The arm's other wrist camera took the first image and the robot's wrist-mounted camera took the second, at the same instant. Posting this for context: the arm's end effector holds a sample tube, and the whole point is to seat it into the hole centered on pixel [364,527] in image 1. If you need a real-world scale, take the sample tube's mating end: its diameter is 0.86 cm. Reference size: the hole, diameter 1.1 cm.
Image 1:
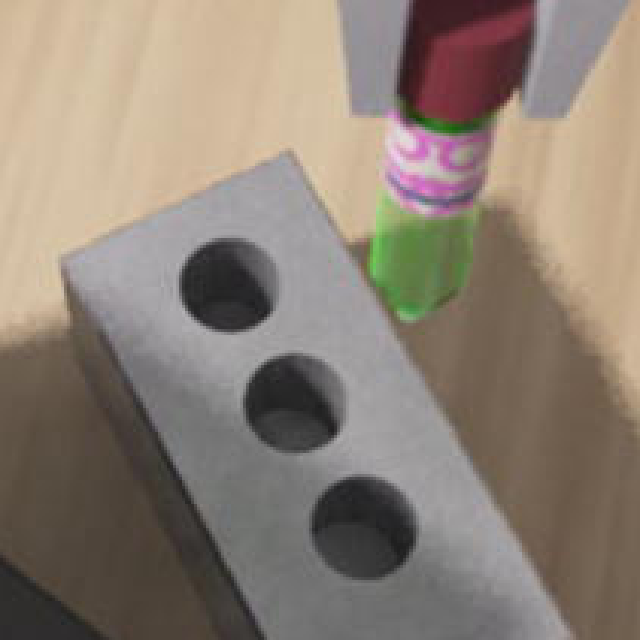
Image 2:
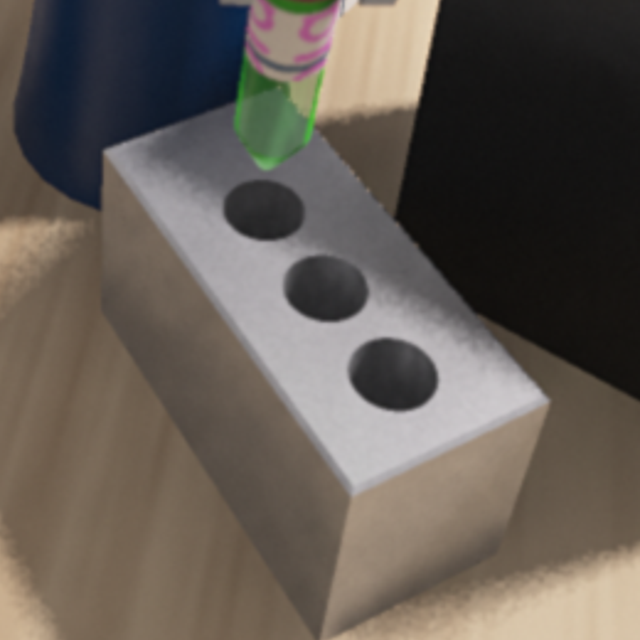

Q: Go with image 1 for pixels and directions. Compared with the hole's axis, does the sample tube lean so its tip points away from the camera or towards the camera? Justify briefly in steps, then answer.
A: Tip at (410, 311)
30 mm back along its center line: (444, 119)
If it were straight, that would be at (449, 183)
The difference has a component of 63.1 px away from the camera
At about 11.26 px/mm, that's 63.1 / 11.26 = 5.6 mm
Its back end leans asin(5.6 / 30) = 11° that way, so its tip points towards the camera
Final answer: towards

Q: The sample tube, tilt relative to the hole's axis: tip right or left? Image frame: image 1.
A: right

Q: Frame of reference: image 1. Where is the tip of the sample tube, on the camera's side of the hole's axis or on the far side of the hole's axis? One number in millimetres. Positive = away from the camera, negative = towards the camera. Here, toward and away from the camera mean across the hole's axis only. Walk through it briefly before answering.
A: Image 1: tip at (410, 311), hole at (364, 527)
Image 2: tip at (266, 162), hole at (264, 210)
Let g be the gap along the axis, d the offset away from image 1's camera, and s the offset to the right in image 1
s ≈ -2.1 mm
In image 1 it looks 20.4 mm out along the axis: 0.25 g + 0.97 d + 0.02 s = 20.4
In image 2 it looks 5.5 mm out along the axis: 0.67 g - 0.73 d + 0.12 s = 5.5
Solving: g = 24.6 mm, d = 14.7 mm
Final answer: +14.7
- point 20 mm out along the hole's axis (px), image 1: (381, 475)
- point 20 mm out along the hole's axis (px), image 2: (277, 101)
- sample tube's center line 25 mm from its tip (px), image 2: (290, 31)
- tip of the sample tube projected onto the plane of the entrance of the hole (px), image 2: (250, 296)
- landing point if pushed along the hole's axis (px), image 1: (386, 390)
